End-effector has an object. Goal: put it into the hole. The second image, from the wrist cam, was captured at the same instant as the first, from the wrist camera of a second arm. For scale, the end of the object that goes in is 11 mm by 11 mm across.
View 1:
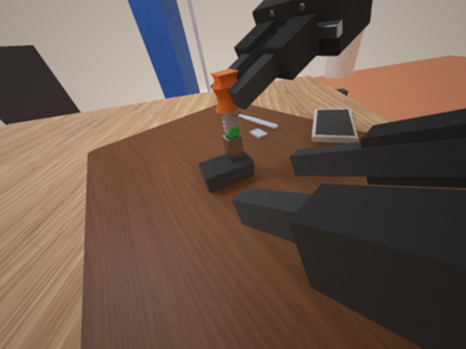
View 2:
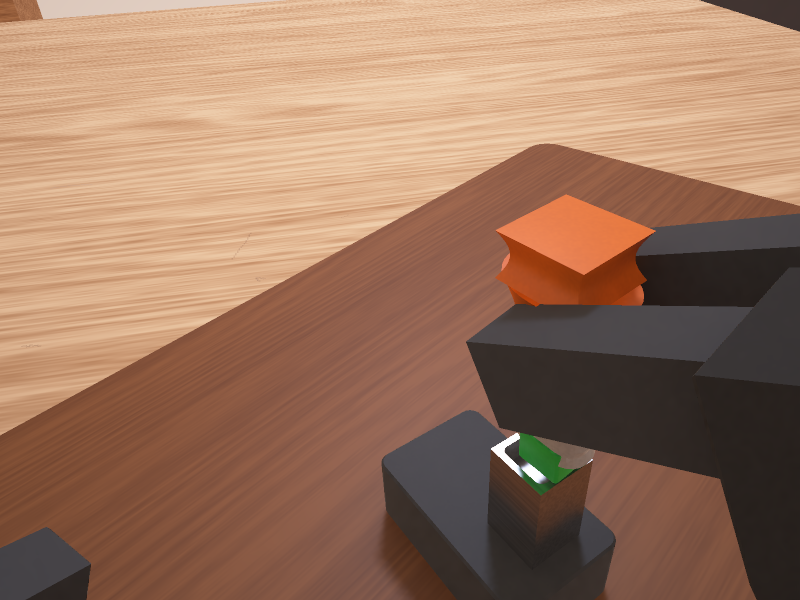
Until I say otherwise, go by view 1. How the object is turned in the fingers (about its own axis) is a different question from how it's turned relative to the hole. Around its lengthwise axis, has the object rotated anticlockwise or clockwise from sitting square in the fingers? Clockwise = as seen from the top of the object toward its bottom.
clockwise
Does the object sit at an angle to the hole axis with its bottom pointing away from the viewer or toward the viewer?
away
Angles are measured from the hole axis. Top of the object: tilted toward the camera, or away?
Toward
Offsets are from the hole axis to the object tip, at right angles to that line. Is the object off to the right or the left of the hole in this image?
The right
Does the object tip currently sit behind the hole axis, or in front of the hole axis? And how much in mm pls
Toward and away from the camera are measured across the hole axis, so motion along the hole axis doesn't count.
behind, 2 mm
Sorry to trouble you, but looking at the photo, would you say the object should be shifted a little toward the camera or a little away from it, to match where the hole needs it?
toward
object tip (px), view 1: [233, 134]
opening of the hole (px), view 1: [231, 135]
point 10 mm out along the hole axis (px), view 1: [230, 127]
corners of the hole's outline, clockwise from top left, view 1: [224, 135], [234, 132], [239, 136], [228, 140]
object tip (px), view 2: [553, 456]
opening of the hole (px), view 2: [541, 454]
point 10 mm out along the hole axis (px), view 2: [544, 422]
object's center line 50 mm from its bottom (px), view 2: [570, 268]
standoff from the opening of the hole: 1 mm
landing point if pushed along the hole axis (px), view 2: [552, 459]
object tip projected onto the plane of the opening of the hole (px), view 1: [233, 134]
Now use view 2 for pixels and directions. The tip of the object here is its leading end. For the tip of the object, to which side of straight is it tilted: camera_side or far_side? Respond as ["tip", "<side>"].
["tip", "far_side"]
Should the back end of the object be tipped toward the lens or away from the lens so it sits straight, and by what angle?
Away from the lens, 2°
